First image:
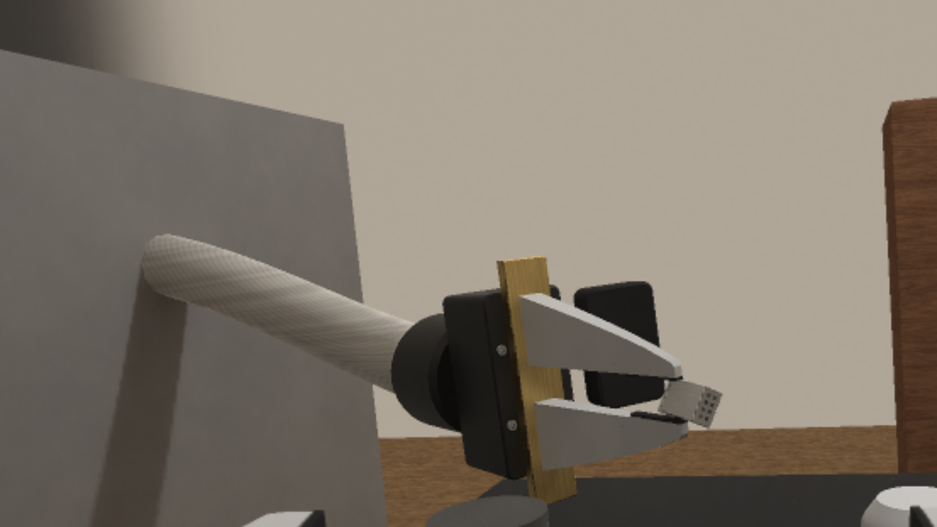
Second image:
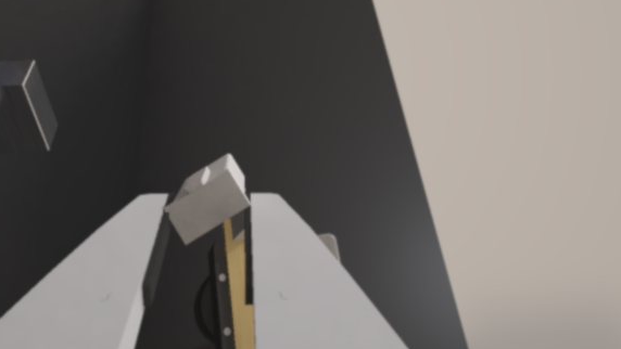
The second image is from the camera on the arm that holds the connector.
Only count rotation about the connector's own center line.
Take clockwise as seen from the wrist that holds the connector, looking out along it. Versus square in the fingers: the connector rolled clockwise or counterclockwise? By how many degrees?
Counterclockwise, 31 deg
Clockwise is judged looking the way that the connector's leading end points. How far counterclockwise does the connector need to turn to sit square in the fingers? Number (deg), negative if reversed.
-31
